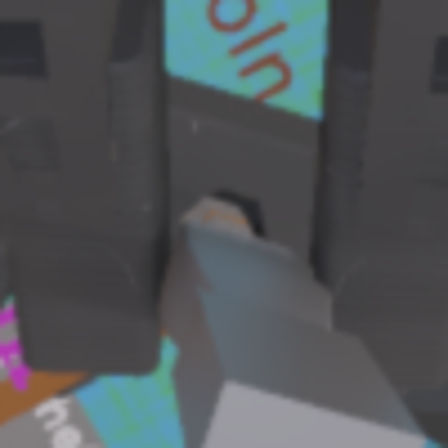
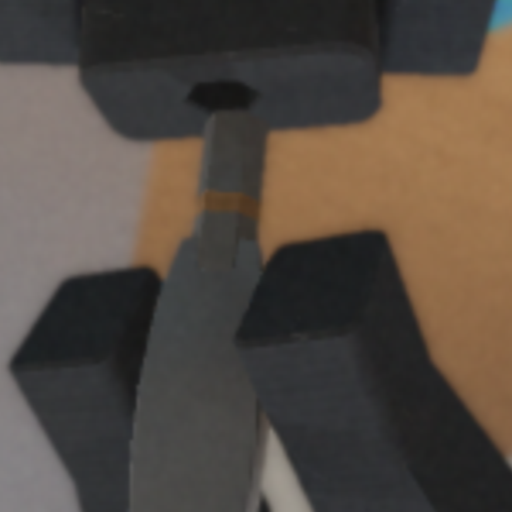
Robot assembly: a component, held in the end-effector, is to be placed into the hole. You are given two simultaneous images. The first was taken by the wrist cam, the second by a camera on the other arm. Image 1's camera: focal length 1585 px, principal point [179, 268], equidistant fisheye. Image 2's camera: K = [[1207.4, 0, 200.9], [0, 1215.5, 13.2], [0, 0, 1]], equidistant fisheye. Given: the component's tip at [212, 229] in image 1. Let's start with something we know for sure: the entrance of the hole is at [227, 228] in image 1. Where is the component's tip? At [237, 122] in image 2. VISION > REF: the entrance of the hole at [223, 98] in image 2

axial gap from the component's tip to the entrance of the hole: 2.5 mm
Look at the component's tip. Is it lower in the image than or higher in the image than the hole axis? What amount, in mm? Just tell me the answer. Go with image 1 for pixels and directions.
0.4 mm higher
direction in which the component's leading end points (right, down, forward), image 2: [0.11, -0.89, 0.44]
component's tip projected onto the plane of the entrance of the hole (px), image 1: [213, 223]
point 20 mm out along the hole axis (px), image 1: [218, 279]
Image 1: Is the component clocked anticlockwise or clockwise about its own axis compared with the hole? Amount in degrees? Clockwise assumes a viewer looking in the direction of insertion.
1 degree clockwise
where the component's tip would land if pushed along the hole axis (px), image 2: [237, 97]
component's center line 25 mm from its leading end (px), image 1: [238, 292]
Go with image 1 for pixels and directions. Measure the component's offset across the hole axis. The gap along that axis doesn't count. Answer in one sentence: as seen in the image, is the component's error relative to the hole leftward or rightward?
Its error is leftward.
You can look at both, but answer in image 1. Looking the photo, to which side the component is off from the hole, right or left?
Left
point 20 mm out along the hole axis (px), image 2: [221, 312]
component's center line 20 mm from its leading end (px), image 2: [212, 343]
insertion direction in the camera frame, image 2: [0.02, -0.86, 0.50]
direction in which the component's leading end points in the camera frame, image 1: [-0.06, -0.21, 0.98]
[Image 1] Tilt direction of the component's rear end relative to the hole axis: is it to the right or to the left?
right
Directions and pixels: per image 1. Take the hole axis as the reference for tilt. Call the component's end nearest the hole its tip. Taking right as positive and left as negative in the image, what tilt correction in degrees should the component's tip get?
7°
